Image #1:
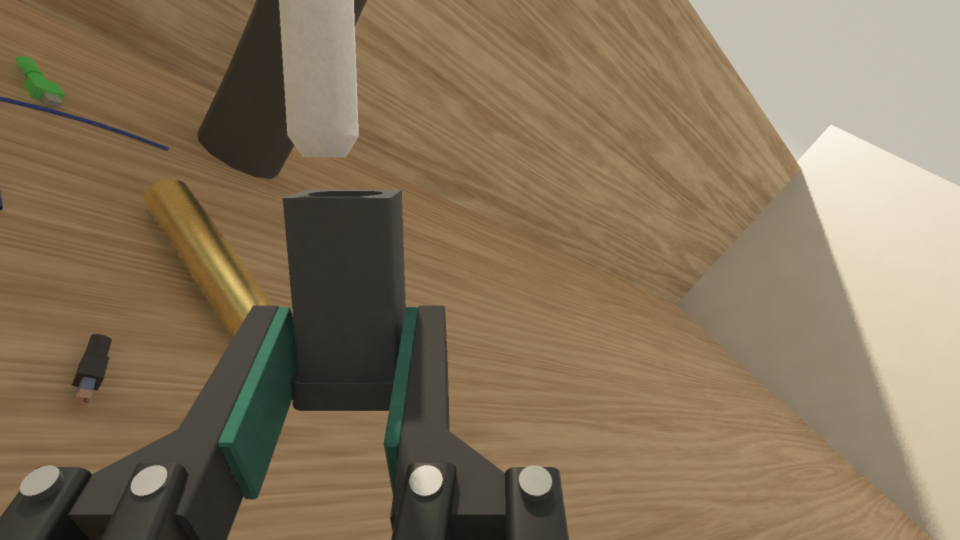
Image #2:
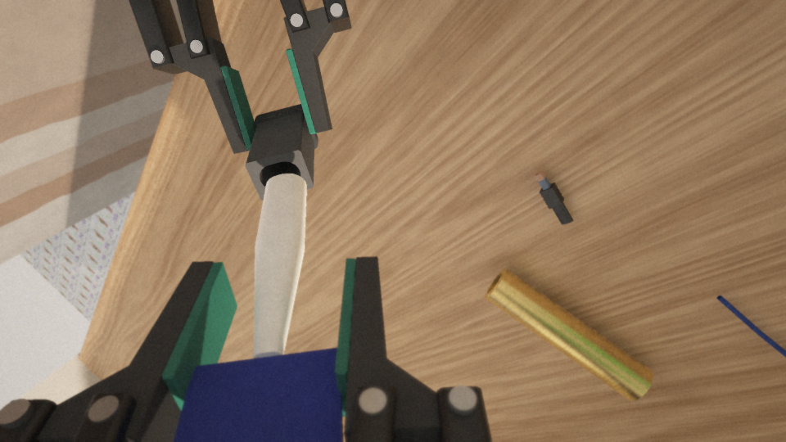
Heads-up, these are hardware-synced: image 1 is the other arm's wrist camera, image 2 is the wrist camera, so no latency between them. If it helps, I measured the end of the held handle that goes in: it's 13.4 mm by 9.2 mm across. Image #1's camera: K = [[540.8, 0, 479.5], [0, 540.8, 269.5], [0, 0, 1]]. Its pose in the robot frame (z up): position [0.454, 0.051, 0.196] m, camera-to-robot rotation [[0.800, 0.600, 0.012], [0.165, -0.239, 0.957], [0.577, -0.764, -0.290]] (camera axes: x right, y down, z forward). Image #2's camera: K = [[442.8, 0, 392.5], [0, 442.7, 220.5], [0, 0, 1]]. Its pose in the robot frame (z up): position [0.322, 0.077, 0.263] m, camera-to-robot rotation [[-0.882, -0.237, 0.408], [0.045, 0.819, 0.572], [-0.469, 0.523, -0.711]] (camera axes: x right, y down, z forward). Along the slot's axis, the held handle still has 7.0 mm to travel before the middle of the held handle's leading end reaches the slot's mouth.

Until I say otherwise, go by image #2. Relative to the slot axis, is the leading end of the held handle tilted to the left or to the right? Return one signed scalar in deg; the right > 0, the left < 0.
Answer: -0.5
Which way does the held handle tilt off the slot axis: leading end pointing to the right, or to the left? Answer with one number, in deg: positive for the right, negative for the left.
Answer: -0.5
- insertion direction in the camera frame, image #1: [0.00, 0.97, 0.24]
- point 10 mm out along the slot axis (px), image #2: (278, 190)
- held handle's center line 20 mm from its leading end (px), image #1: (318, 46)
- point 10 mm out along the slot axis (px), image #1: (342, 141)
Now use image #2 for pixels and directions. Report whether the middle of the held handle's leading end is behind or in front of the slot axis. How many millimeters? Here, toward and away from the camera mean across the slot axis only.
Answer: in front, 3 mm
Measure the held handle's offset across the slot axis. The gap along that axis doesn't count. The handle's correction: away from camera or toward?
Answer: Away from the camera.
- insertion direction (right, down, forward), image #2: [-0.13, -0.56, 0.82]
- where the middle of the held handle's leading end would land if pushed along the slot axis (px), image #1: (326, 194)
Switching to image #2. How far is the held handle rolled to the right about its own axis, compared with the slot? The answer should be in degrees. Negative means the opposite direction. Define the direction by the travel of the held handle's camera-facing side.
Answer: 9.9
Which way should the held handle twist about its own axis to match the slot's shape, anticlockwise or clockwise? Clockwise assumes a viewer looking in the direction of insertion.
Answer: anticlockwise
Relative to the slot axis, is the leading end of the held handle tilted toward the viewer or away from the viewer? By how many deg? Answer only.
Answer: toward, 2.2 degrees
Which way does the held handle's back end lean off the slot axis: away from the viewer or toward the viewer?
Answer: away
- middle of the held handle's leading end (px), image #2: (287, 180)
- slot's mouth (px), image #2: (280, 176)
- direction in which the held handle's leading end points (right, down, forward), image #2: [-0.13, -0.59, 0.79]
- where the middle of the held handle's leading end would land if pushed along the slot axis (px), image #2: (288, 171)
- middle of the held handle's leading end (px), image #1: (324, 157)
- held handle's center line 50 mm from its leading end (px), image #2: (276, 284)
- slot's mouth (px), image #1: (345, 193)
